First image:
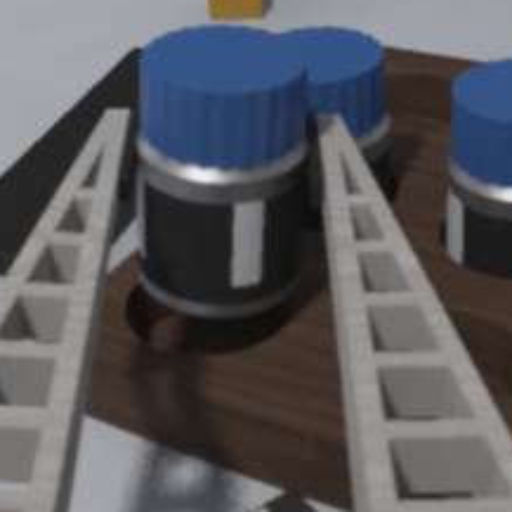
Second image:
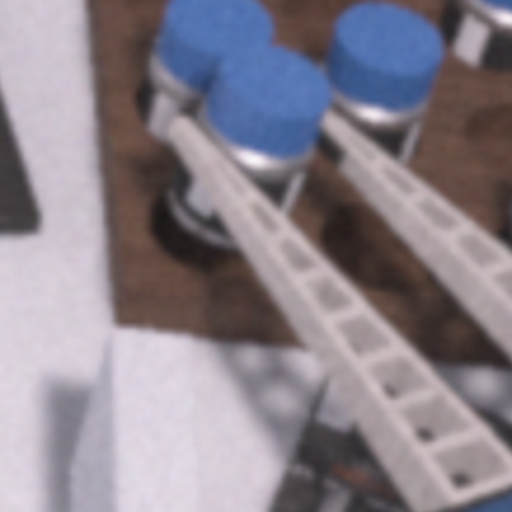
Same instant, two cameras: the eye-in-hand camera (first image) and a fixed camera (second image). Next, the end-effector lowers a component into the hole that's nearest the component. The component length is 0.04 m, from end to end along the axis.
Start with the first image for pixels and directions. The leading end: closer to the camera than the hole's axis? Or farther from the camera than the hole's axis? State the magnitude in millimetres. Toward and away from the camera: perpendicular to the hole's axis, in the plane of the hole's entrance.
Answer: closer, 0.9 mm

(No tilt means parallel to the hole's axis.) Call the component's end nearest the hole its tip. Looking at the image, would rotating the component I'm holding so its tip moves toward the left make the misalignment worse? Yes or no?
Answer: Yes

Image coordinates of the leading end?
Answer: (218, 278)

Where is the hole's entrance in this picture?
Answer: (210, 301)

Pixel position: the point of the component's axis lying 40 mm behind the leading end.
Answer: (224, 57)

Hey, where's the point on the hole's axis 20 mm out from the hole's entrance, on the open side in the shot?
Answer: (200, 200)

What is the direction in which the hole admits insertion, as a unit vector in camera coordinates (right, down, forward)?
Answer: [0.09, 0.94, 0.34]

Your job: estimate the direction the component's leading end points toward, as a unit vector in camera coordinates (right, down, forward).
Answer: [-0.02, 0.94, 0.34]

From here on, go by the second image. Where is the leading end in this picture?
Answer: (223, 213)

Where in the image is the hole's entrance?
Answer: (210, 229)

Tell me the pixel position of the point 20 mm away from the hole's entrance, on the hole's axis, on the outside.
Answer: (229, 167)

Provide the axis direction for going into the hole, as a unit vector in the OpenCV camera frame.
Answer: [-0.11, 0.76, 0.64]

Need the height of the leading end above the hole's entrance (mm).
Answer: 5.3 mm

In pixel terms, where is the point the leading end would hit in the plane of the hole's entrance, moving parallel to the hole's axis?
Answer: (218, 229)

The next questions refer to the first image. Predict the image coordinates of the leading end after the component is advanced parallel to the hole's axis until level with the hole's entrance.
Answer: (221, 304)
